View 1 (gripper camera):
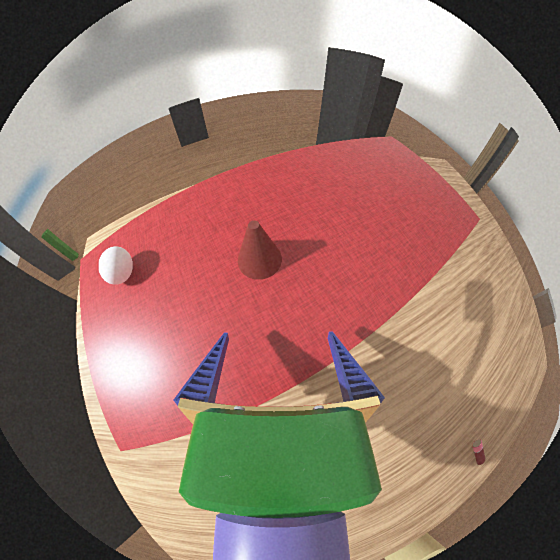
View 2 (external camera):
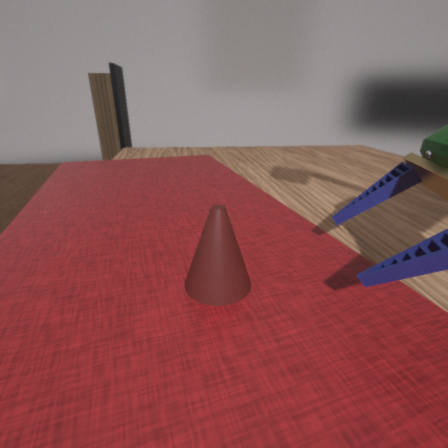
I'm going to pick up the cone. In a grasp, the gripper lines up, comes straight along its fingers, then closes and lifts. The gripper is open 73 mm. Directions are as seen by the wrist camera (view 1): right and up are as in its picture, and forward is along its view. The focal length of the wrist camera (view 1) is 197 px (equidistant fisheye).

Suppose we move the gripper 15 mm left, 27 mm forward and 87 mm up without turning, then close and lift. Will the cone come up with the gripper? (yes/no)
yes
